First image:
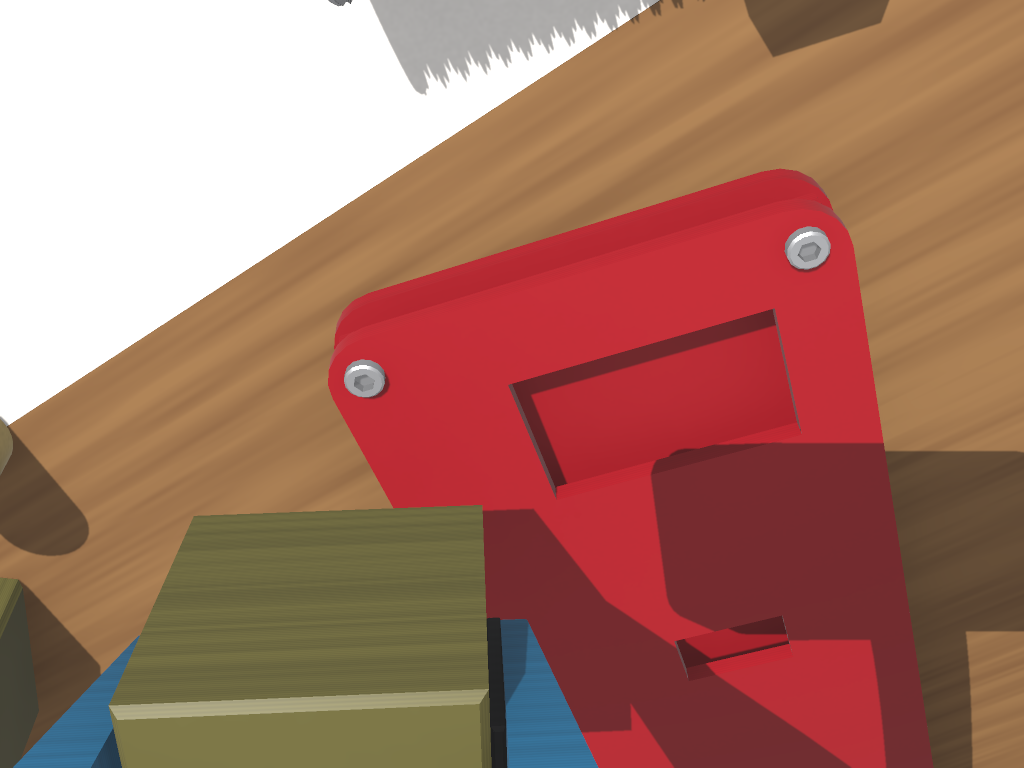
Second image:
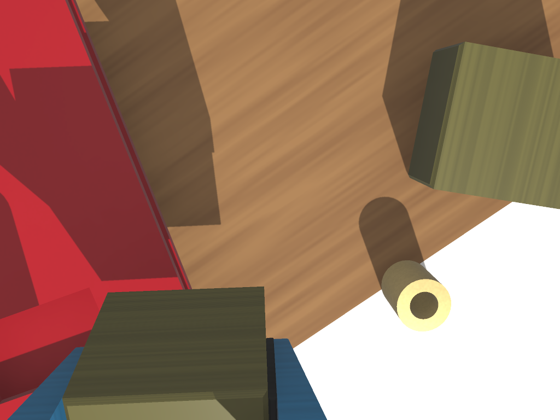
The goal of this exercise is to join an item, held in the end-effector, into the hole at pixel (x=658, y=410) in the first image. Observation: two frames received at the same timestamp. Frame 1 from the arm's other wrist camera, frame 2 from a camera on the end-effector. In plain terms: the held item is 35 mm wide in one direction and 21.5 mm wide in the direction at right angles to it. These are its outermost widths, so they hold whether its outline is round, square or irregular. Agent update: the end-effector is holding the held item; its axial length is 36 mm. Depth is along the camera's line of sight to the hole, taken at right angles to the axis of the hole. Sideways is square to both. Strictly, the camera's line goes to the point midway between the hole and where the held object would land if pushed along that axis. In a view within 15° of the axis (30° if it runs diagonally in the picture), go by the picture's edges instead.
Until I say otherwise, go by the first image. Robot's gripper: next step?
Tilt the item's back end 13 degrees to the far side, pivoting on its leading end. Twist it 18 degrees counterclockwise, as seen from its back end. Move the item 41.9 mm right and 10.2 mm to the near side. Then guide it straight in.
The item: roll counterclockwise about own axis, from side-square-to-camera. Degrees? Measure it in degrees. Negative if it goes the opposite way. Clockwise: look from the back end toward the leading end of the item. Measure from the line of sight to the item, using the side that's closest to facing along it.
13
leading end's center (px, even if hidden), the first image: [346, 580]
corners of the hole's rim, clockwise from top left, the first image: [507, 384], [774, 308], [801, 434], [556, 500]
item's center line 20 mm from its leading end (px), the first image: [328, 684]
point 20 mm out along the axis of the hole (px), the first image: [683, 513]
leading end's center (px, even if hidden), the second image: [190, 326]
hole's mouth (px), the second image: [42, 347]
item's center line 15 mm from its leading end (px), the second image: [183, 368]
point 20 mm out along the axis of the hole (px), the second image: [12, 383]
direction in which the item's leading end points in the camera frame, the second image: [-0.04, -0.40, 0.91]
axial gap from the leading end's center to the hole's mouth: 18.6 mm
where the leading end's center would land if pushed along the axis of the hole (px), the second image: [197, 300]
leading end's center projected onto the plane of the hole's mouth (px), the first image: [358, 481]
